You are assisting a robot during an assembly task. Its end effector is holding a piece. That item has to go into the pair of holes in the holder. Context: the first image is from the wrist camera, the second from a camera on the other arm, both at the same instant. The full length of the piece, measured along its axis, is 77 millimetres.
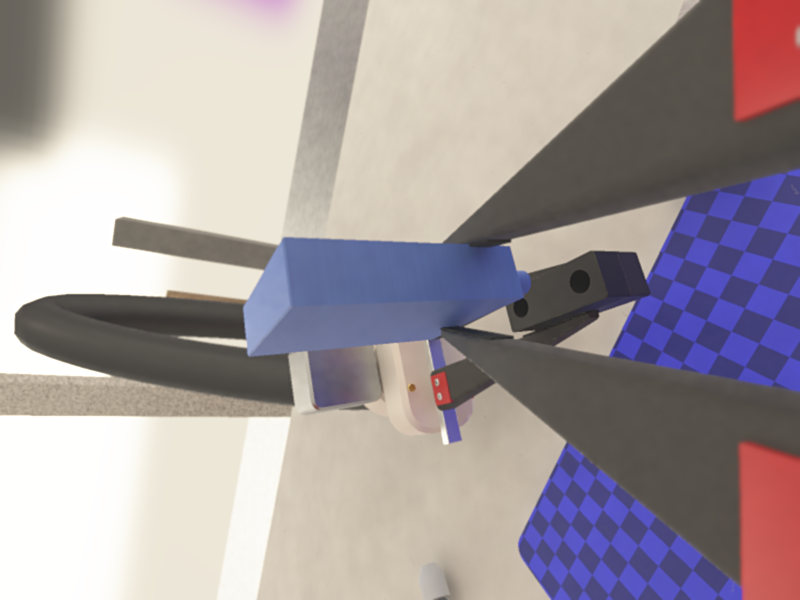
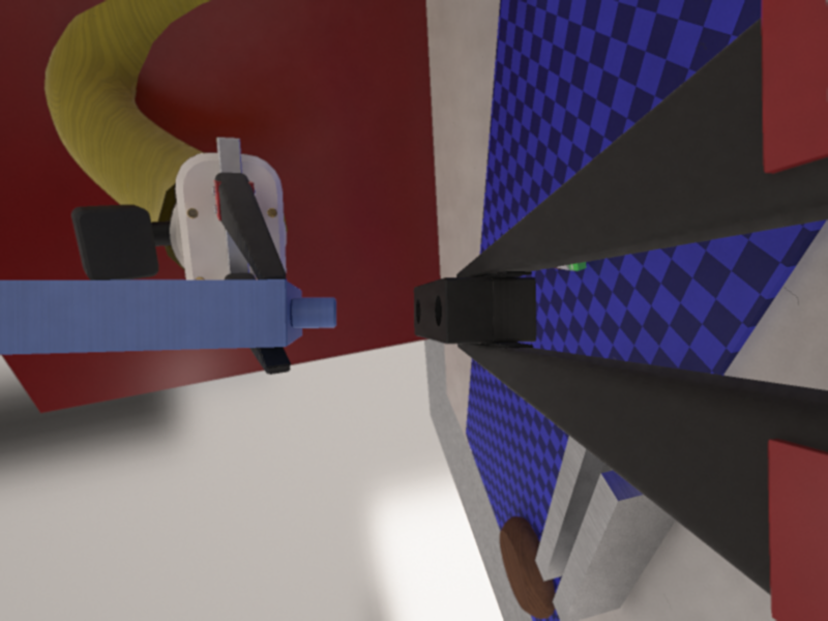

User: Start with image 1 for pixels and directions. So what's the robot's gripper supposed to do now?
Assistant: It's lined up and straight, so guide it straight in.
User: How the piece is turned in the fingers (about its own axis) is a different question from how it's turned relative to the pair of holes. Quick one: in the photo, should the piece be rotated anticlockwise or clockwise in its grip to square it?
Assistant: It should be rotated clockwise in its grip.
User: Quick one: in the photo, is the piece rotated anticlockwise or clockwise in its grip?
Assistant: It's rotated anticlockwise in its grip.
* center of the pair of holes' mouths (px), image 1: (547, 295)
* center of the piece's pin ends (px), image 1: (492, 297)
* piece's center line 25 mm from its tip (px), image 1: (432, 300)
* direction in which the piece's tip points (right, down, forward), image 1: [0.87, -0.03, 0.50]
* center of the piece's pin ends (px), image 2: (336, 312)
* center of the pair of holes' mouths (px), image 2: (427, 311)
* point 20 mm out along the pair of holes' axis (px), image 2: (359, 312)
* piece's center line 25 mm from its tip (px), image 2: (245, 313)
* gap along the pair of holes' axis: 26.8 mm
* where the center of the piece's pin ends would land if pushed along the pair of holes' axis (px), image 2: (427, 311)
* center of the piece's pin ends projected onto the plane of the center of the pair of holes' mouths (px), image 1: (548, 295)
